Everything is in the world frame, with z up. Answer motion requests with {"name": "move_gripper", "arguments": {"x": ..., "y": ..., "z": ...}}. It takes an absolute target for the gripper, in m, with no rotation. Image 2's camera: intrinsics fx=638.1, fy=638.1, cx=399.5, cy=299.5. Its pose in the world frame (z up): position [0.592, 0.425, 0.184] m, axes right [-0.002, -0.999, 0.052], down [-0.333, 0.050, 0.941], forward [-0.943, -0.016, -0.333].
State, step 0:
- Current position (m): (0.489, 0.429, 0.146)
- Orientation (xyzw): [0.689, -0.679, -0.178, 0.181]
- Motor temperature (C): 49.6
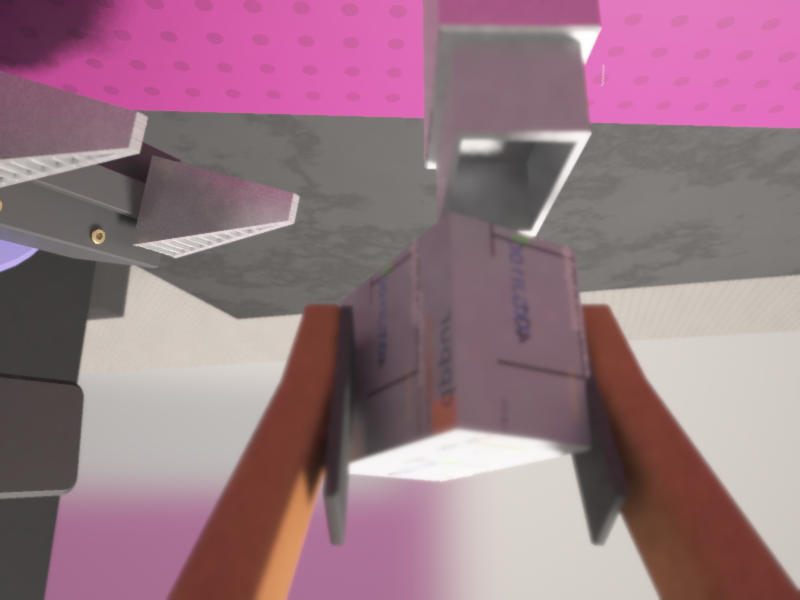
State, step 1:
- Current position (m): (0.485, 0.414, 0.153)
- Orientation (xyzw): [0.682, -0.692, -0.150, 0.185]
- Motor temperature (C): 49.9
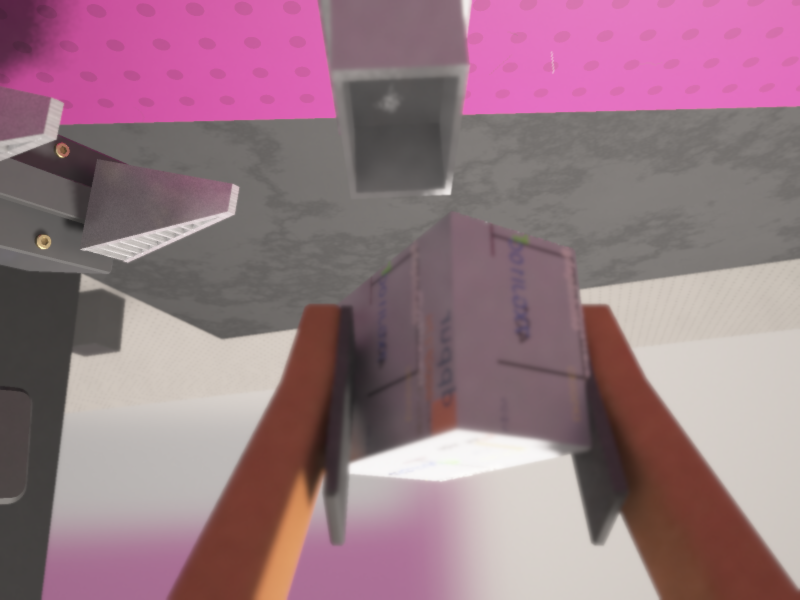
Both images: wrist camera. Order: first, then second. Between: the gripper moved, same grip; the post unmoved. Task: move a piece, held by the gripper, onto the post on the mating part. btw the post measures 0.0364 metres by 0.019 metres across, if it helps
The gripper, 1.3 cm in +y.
{"name": "move_gripper", "arguments": {"x": 0.485, "y": 0.427, "z": 0.153}}
